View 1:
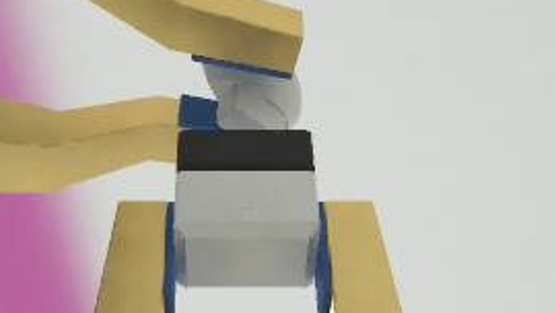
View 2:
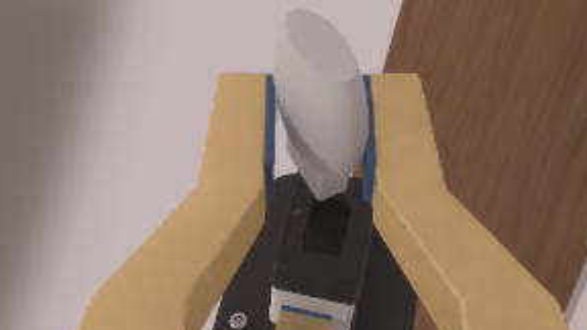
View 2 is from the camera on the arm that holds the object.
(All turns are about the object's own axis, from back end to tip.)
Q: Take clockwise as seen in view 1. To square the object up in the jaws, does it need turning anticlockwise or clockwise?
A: anticlockwise
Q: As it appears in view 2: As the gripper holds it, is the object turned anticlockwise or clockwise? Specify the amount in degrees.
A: 27° anticlockwise
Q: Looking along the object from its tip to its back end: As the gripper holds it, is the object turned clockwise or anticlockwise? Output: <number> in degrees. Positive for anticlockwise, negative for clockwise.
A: -27
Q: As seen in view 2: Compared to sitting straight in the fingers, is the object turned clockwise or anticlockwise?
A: anticlockwise
